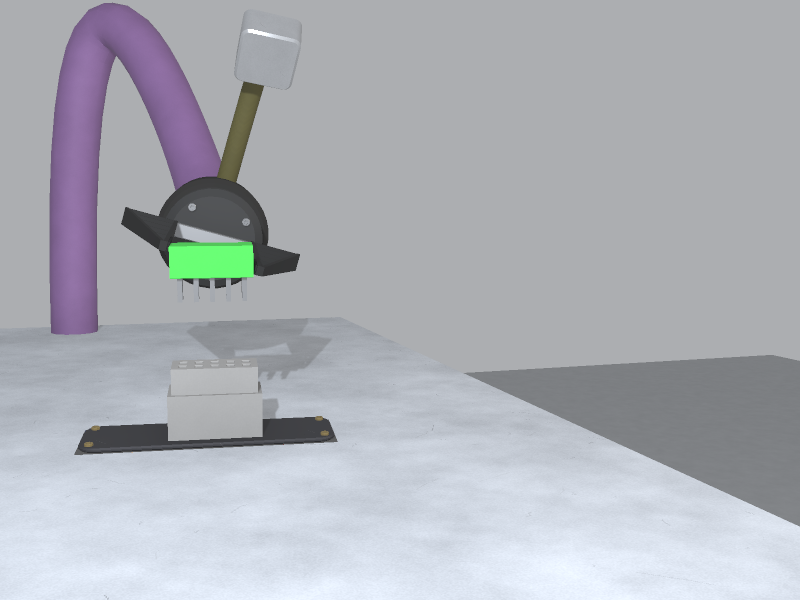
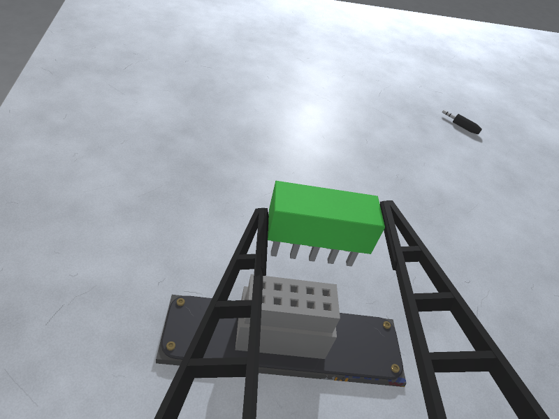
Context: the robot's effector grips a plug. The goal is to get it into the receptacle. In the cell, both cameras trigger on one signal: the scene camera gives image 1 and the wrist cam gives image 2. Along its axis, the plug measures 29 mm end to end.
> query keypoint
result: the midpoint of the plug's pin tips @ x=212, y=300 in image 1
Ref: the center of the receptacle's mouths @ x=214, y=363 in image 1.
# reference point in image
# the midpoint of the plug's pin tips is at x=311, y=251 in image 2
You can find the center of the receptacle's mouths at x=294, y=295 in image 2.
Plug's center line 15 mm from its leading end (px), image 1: x=212, y=271
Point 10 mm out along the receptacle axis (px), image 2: x=298, y=283
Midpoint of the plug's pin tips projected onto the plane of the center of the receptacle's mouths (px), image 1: x=213, y=363
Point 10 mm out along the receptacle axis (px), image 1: x=214, y=344
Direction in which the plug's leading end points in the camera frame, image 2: [-0.18, 0.71, 0.69]
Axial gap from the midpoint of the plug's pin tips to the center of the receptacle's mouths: 33.5 mm
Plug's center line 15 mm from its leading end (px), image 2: x=320, y=227
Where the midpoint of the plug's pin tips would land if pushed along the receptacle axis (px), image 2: x=295, y=296
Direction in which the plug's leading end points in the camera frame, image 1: [-0.01, 0.98, 0.17]
